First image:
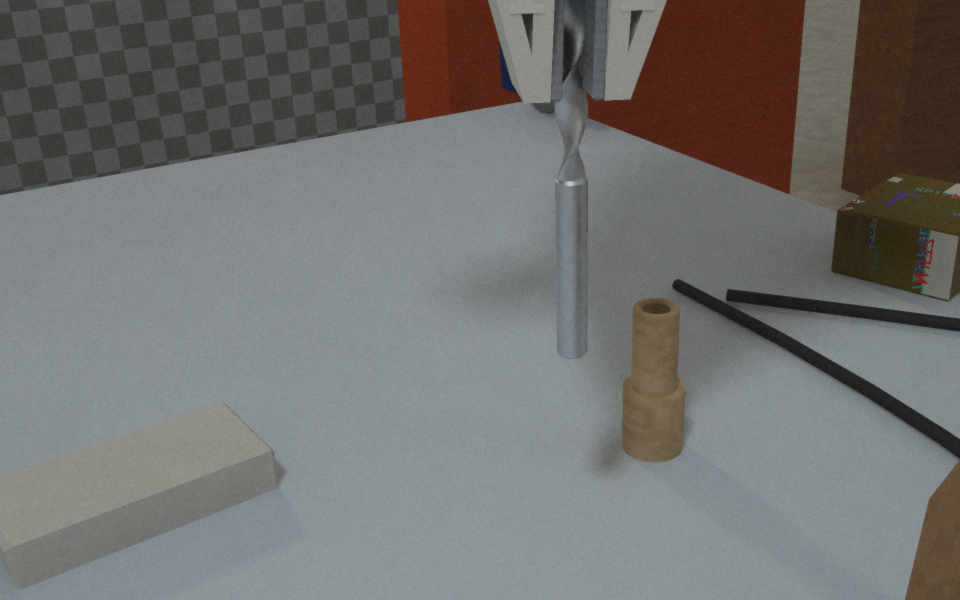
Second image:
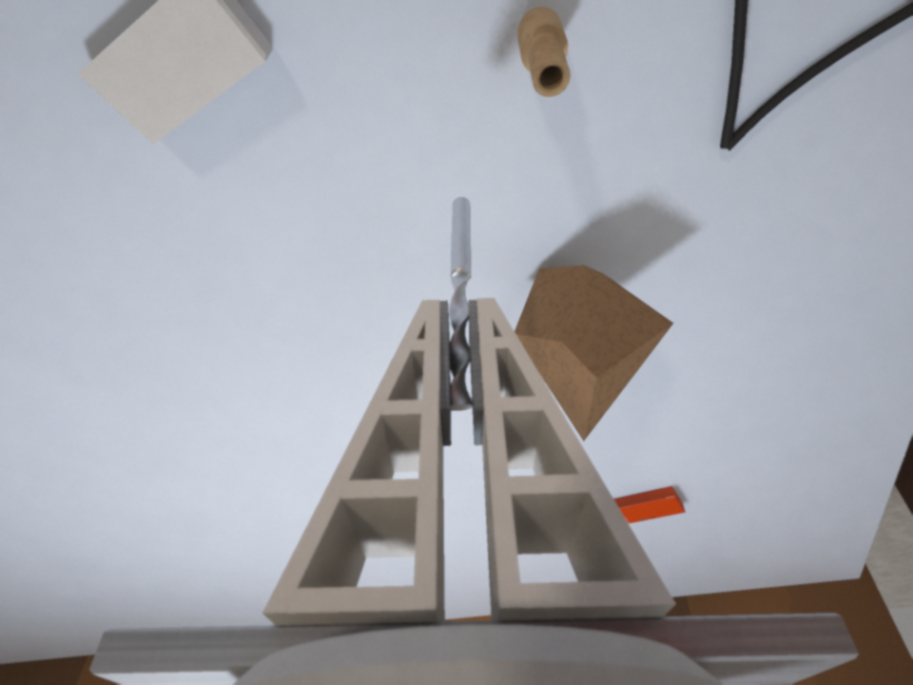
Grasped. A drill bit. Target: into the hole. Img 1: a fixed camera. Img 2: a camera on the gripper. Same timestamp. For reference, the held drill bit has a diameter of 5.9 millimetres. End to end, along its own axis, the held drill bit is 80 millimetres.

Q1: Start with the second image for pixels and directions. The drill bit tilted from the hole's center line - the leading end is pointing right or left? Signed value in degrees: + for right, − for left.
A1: 0

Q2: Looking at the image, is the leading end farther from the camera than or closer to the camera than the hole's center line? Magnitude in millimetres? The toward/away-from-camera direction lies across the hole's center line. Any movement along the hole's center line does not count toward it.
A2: farther, 31.6 mm

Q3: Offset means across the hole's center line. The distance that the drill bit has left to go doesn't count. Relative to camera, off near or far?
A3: Far
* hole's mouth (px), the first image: [656, 306]
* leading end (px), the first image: [572, 353]
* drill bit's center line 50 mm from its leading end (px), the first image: [571, 100]
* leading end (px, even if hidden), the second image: [461, 203]
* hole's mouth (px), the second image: [551, 78]
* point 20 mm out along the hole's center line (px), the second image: [559, 110]
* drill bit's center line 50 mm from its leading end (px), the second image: [460, 313]
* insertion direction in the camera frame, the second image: [0.02, -0.74, 0.67]
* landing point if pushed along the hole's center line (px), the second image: [461, 189]
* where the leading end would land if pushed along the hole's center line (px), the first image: [572, 391]
